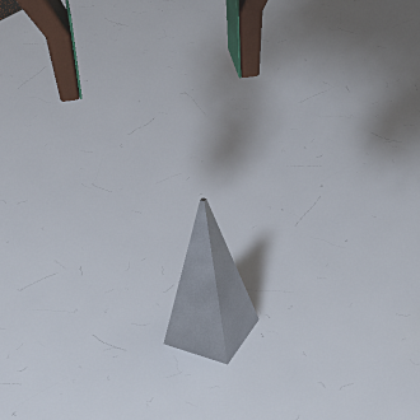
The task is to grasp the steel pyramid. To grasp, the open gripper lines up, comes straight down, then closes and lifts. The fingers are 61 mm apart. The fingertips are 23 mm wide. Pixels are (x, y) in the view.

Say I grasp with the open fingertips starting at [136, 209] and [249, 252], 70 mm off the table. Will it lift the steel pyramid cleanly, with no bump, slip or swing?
Yes
